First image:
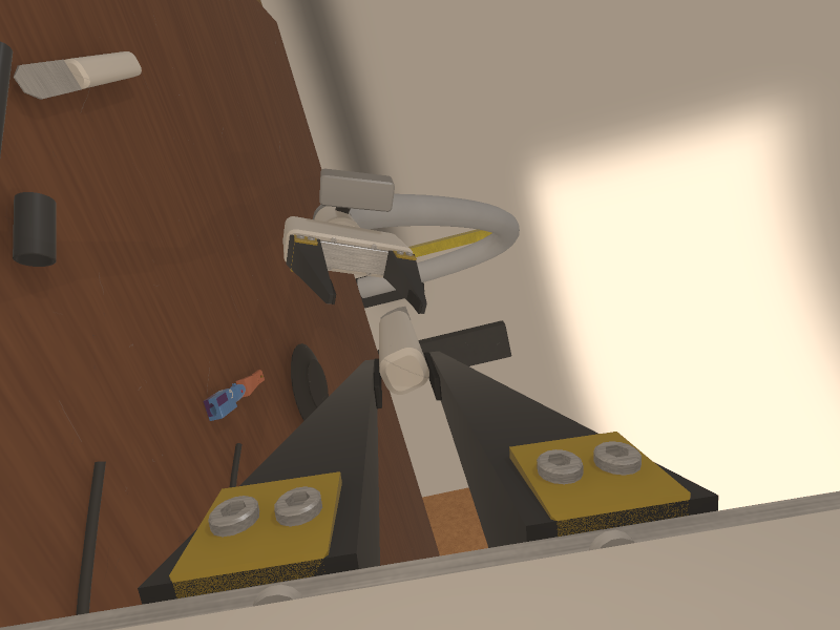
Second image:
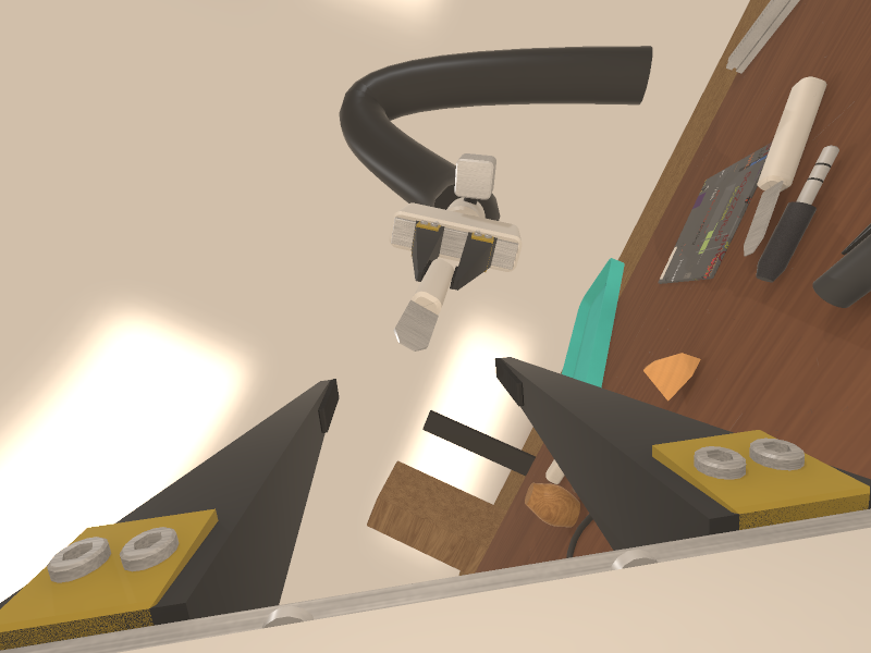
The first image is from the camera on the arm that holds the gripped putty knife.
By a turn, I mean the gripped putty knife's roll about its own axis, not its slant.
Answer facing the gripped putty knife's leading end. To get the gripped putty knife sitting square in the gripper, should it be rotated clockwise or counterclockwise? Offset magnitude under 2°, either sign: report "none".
counterclockwise

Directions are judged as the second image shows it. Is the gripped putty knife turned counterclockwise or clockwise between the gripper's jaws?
clockwise

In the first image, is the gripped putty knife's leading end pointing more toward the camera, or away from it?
away

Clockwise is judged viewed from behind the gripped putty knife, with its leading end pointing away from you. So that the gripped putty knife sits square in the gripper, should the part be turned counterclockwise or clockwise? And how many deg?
18° clockwise
